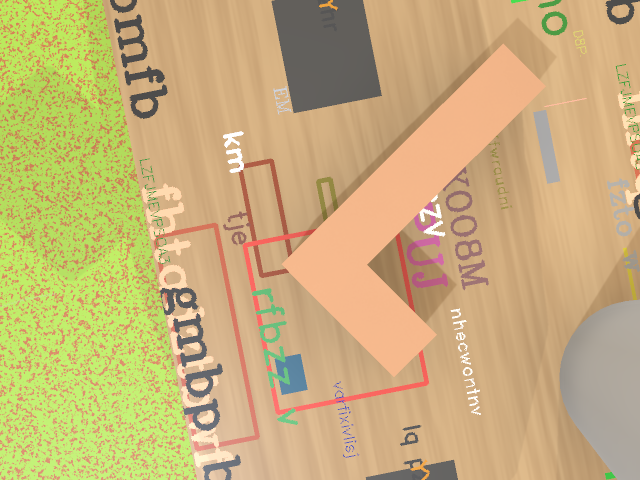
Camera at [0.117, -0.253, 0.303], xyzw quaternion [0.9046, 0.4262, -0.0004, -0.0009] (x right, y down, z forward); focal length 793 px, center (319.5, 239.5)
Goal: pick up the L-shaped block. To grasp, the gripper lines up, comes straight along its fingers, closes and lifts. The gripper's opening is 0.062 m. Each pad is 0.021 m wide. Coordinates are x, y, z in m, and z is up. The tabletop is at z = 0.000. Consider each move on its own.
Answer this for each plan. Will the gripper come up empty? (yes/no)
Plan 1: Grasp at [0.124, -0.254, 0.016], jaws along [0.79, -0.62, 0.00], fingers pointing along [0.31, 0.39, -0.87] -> yes
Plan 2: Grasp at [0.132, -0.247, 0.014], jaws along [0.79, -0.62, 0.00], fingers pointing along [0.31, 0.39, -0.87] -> yes
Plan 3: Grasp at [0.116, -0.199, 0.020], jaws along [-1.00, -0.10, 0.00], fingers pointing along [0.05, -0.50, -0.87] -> no
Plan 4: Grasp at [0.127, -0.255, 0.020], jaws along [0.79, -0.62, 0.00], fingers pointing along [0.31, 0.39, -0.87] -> yes
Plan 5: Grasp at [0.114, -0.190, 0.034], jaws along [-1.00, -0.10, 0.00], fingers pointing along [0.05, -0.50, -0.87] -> no
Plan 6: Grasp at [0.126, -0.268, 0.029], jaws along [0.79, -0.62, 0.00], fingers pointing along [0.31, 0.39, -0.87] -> yes
